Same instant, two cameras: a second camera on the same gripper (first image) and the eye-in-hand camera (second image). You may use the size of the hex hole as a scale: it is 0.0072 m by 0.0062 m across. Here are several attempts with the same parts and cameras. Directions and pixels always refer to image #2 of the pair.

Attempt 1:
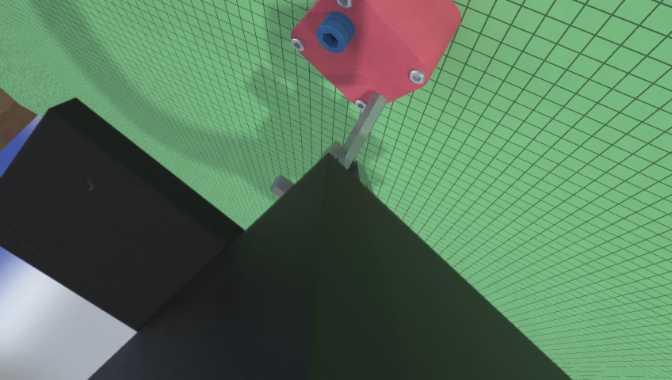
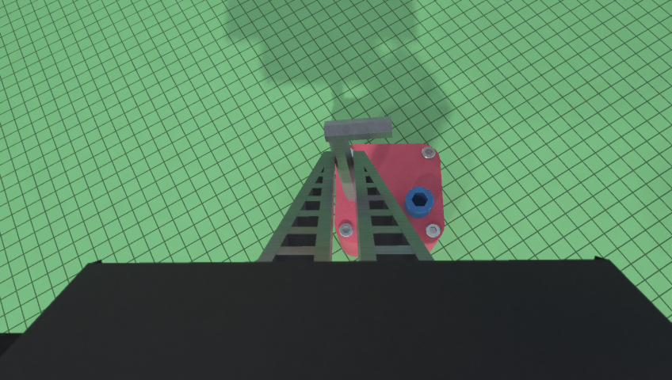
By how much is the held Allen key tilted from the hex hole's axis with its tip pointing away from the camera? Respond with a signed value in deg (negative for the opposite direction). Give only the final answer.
-4
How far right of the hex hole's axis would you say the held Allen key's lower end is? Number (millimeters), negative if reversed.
-29.2
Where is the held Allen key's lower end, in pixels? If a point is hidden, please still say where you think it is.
(352, 195)
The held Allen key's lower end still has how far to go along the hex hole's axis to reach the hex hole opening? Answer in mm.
1.5 mm

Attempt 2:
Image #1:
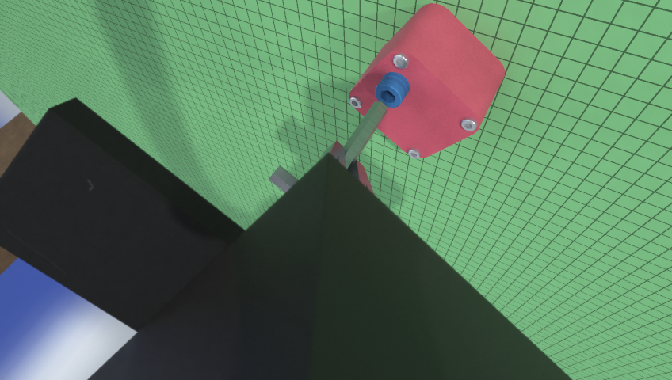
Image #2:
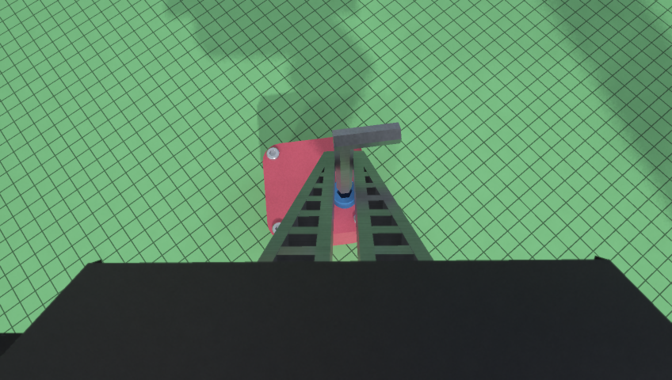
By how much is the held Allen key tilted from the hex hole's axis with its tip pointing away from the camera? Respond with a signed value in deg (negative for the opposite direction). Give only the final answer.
0
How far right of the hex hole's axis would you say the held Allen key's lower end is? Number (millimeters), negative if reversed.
-0.1
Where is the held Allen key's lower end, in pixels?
(344, 187)
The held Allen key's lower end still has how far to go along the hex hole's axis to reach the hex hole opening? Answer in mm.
6.0 mm

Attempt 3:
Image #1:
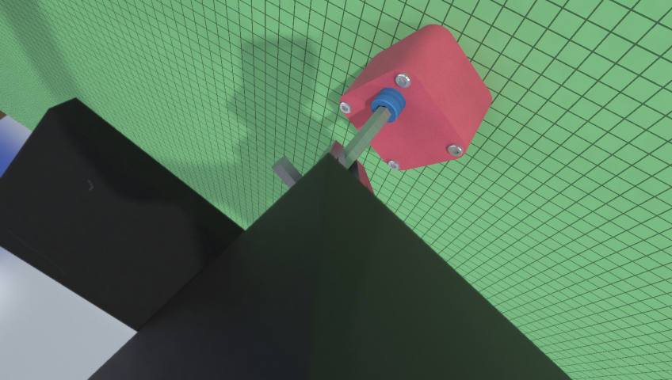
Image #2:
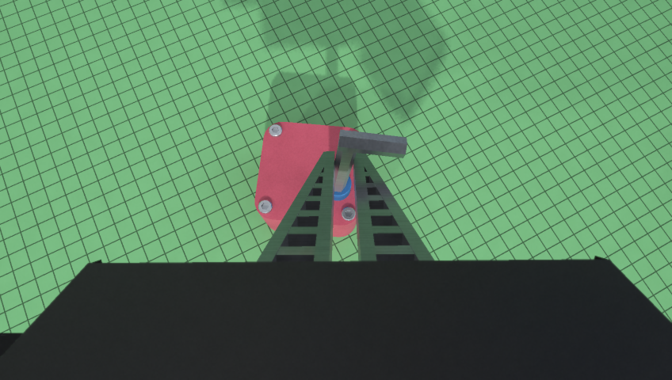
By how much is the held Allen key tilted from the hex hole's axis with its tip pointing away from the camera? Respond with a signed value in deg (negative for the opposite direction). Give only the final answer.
0
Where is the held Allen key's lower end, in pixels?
(337, 185)
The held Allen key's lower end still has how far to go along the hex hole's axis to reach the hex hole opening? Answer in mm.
1.0 mm

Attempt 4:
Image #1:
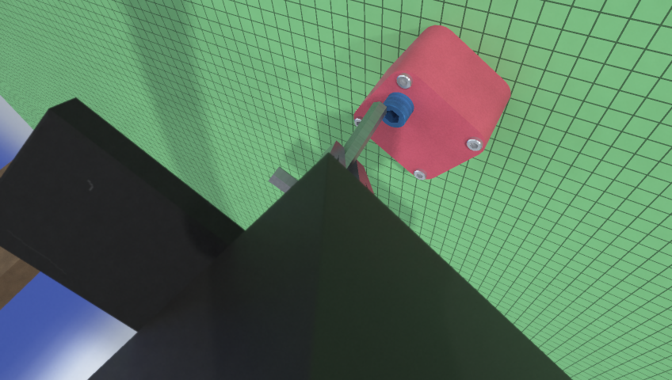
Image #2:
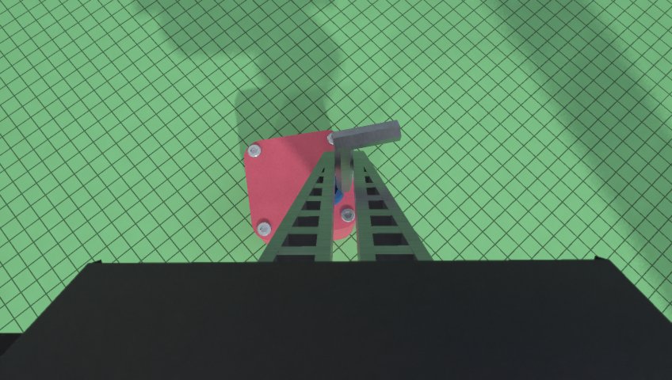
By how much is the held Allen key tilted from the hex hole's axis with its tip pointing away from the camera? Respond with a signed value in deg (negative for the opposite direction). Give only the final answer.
0
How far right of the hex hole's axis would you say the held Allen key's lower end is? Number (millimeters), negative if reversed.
6.0
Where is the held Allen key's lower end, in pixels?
(344, 186)
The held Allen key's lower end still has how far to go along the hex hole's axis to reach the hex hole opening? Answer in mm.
0.3 mm

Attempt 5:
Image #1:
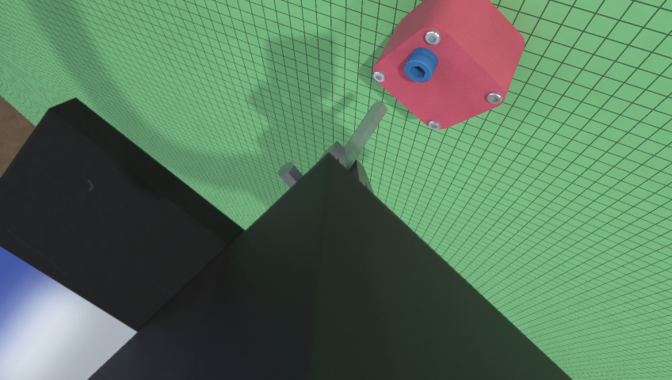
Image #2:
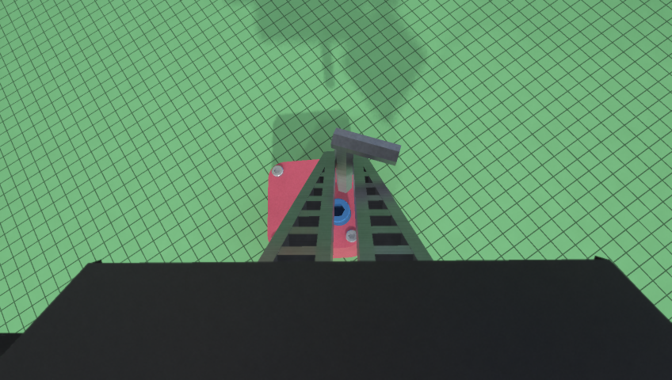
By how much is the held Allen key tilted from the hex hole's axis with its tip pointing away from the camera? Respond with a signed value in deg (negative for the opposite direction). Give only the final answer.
3
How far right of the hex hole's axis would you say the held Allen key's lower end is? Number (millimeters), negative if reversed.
6.7
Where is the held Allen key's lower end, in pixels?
(344, 186)
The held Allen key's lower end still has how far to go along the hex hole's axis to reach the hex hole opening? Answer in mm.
23.1 mm
